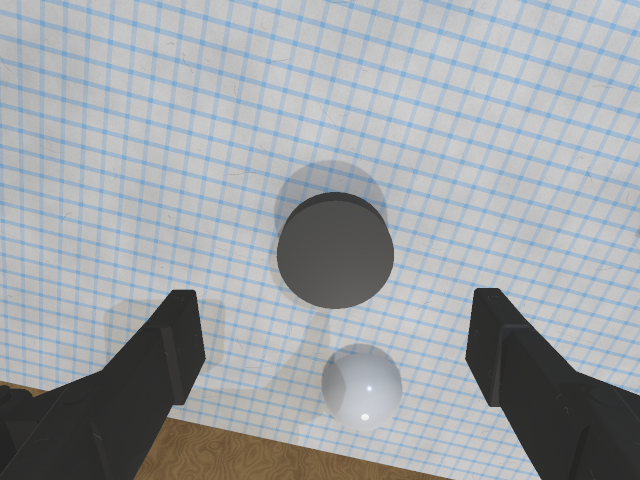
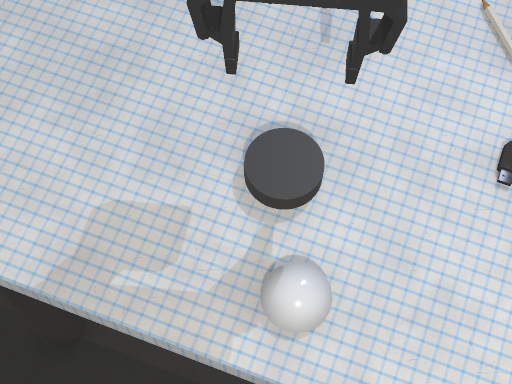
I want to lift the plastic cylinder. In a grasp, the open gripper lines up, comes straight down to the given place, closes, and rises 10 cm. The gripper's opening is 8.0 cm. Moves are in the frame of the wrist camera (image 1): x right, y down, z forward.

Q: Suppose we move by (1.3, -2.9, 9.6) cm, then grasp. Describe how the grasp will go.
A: The fingers miss it, and close on air.

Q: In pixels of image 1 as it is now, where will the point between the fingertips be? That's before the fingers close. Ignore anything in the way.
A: (350, 234)

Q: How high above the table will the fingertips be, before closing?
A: 3.0 cm
